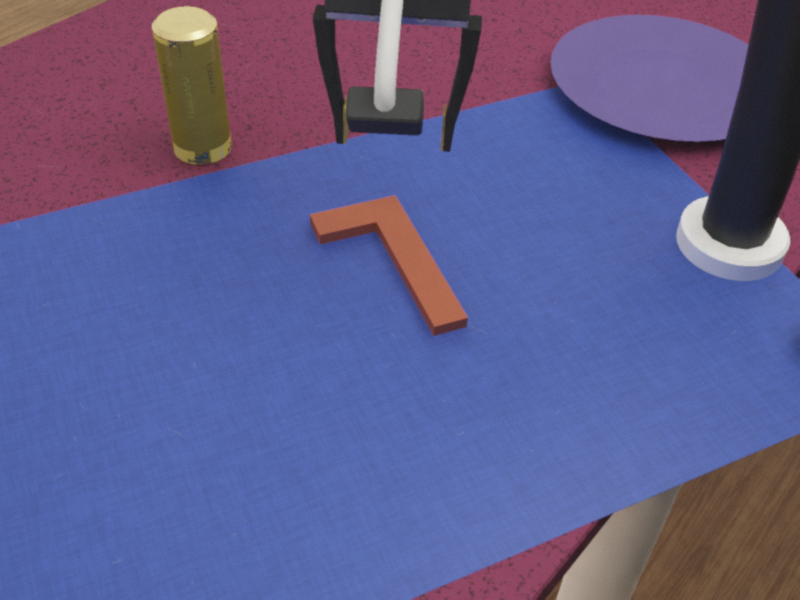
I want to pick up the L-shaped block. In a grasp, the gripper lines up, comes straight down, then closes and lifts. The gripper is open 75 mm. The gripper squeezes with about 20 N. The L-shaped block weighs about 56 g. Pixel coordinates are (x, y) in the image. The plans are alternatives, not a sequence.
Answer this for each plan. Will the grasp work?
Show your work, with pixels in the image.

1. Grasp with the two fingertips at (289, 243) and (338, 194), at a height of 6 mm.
Way in: clear.
The fingers overlap it by 5 mm from their tips.
They only catch its edge, so the first finger pushes it aside.
Answer: No

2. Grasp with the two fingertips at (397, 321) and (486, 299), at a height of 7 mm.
Way in: clear.
The fingers overlap it by 4 mm from their tips.
Width at the pads: 27 mm
Once gripped, the pads press on it head-on.
Weight: about 56 g
Center of mass: (395, 251), 77 mm horizontally from the middle of where it's gripped
The pads can hold that.
Answer: Yes
